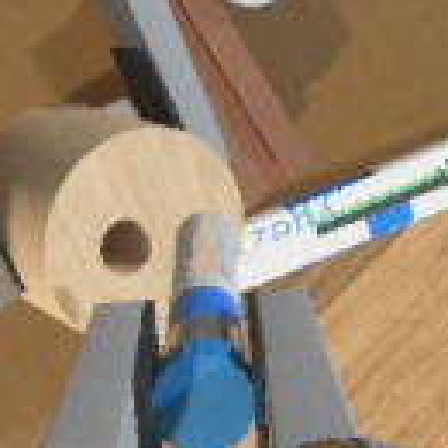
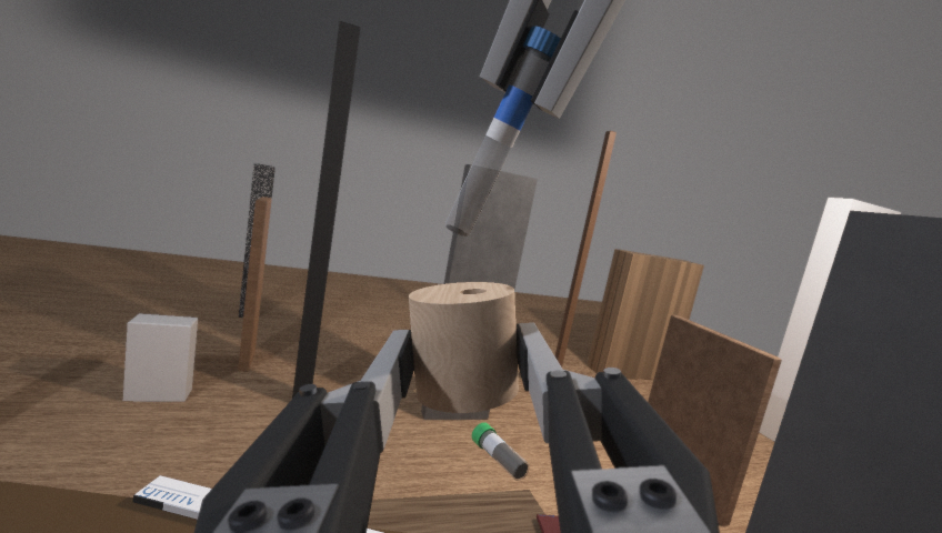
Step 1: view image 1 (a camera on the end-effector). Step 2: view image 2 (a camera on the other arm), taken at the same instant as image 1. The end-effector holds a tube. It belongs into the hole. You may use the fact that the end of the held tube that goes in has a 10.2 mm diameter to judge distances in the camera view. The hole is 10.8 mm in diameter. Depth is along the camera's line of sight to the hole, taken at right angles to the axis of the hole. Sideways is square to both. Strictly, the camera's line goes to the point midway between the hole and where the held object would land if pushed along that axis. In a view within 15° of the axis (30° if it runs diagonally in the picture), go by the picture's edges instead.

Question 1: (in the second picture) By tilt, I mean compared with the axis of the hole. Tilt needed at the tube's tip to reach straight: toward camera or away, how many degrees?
Toward, 12°
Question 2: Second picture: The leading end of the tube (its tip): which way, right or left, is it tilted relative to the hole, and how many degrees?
Left, 28°
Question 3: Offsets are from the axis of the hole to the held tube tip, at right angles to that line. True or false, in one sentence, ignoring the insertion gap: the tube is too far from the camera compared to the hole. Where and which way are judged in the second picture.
False, it is not too far from the camera.
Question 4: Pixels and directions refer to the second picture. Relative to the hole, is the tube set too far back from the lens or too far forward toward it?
Too far forward toward the lens, 4 mm.
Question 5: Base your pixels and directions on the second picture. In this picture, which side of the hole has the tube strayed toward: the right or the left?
It has strayed toward the left.
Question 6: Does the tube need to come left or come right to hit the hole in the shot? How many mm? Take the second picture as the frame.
Right, 5 mm
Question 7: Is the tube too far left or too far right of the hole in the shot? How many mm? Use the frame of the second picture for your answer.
Left, 5 mm
